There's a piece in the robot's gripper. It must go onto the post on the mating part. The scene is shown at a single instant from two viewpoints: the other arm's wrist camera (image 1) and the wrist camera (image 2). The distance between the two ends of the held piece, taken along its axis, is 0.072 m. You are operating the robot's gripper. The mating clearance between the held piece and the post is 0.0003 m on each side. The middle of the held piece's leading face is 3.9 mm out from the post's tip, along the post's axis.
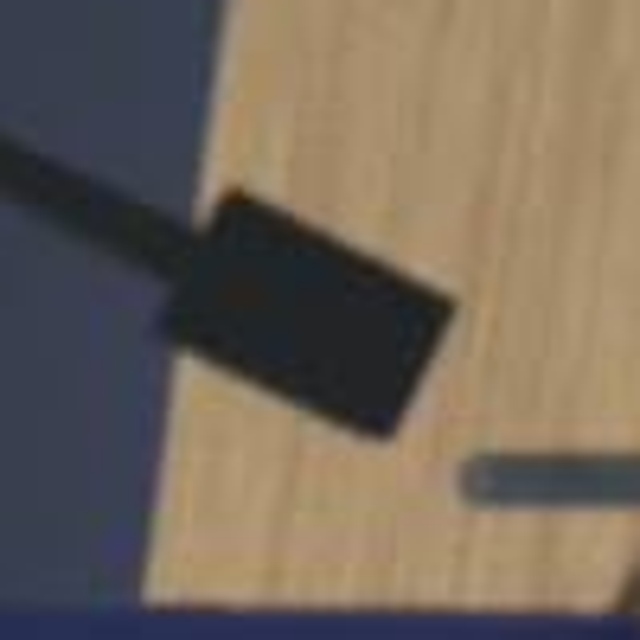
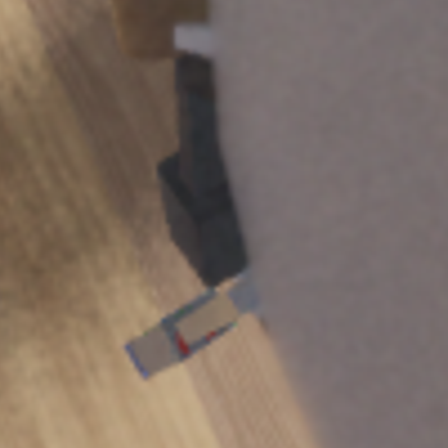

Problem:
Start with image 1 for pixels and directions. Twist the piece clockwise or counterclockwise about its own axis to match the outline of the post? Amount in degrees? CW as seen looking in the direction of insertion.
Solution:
counterclockwise, 2°
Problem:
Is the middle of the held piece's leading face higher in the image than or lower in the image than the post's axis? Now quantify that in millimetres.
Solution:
higher, 7.5 mm
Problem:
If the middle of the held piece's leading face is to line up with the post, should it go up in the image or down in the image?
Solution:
down
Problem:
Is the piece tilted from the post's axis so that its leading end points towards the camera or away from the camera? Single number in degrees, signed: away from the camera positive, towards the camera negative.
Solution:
1
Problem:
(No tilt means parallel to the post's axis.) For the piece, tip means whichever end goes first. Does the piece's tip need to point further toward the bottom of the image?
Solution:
No
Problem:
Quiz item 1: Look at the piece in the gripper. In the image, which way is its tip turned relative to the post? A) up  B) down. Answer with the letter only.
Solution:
B
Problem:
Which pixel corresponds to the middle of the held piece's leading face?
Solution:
(409, 373)
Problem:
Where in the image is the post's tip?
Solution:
(465, 480)
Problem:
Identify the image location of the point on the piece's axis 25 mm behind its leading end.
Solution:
(68, 203)
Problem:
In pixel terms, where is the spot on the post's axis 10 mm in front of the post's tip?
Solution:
(320, 480)
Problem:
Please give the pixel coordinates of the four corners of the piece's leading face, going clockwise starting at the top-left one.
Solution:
(424, 308), (463, 300), (393, 445), (359, 440)
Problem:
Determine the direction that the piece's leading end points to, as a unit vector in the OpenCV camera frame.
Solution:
[0.84, 0.43, 0.32]
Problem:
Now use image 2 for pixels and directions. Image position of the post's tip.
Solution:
(257, 287)
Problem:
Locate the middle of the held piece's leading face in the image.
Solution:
(233, 235)
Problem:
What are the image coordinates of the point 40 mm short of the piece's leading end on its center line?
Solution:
(209, 53)
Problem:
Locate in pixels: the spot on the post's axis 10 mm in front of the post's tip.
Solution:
(271, 279)
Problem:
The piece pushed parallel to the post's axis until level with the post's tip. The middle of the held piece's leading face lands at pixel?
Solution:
(228, 239)
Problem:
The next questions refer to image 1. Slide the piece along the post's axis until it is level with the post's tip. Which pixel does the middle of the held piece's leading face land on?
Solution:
(465, 374)
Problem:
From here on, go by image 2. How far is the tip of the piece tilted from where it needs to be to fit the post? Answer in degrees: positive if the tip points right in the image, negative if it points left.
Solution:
+12°
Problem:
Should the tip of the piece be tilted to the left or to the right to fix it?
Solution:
The tip should be tilted to the left.
